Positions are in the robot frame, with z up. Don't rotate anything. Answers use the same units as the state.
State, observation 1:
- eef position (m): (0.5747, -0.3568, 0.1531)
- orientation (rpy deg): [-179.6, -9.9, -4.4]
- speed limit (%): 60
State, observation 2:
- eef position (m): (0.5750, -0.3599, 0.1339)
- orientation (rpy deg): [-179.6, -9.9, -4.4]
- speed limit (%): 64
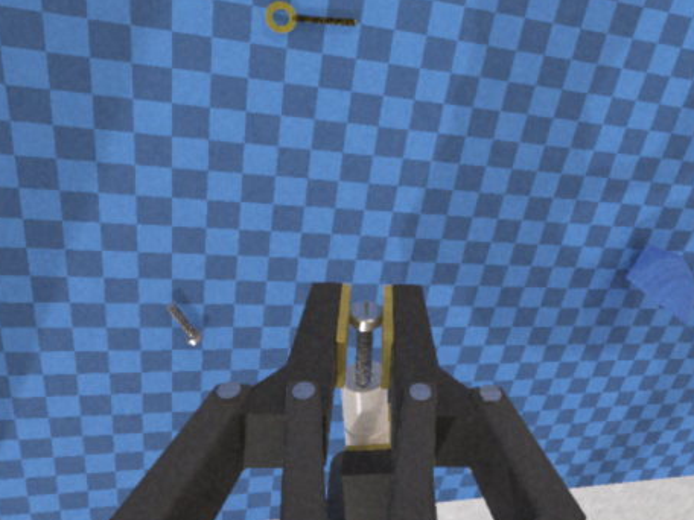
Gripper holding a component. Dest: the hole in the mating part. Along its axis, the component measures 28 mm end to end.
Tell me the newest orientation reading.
[-179.6, -9.9, -4.4]
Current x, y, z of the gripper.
(0.5750, -0.3599, 0.1339)
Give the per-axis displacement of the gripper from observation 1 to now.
(0.0003, -0.0031, -0.0192)
